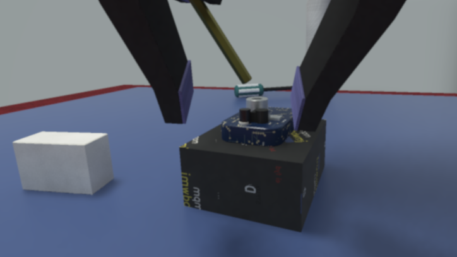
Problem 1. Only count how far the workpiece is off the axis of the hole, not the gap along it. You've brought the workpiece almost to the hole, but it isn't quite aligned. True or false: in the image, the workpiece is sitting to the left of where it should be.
True

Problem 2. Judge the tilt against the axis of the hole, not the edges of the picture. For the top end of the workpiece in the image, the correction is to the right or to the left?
right

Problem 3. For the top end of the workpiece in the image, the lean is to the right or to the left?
left
